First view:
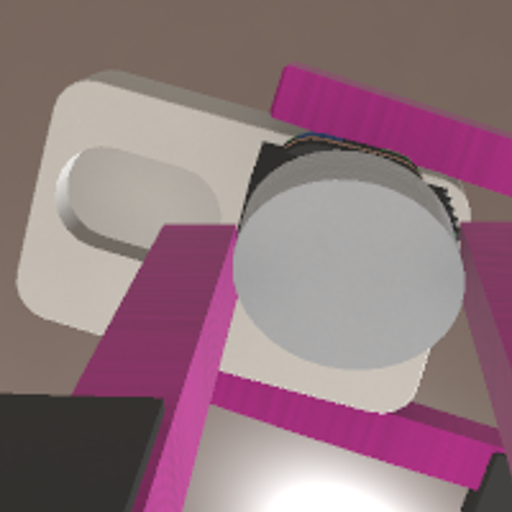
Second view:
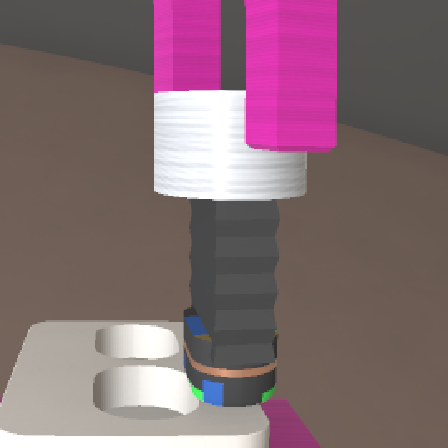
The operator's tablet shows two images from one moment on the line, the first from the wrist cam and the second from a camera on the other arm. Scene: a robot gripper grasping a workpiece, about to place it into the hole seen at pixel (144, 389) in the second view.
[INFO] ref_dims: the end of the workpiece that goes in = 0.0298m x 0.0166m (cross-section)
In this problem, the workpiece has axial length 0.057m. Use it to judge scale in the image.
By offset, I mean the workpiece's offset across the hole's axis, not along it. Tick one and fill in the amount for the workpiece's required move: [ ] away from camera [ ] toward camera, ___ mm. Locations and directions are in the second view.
Toward camera, 2 mm
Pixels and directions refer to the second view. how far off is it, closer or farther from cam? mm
farther, 2 mm
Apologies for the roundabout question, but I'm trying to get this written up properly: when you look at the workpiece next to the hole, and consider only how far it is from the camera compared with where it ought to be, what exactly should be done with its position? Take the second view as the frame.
Move it closer to the camera
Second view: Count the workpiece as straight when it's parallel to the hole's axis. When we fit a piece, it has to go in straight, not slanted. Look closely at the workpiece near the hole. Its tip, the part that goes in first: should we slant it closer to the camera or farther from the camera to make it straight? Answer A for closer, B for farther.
A
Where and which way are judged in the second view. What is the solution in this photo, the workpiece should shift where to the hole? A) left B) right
A
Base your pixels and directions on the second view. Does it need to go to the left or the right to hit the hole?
left
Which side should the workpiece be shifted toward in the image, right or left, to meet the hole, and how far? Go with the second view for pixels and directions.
Left, 17 mm
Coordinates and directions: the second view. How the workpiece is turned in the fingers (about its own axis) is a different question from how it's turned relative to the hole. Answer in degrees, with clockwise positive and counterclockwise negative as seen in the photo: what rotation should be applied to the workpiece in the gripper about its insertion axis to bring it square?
-15°
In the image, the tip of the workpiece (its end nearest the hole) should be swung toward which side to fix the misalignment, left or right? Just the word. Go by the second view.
left
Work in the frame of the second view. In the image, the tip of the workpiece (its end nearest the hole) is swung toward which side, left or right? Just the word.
right
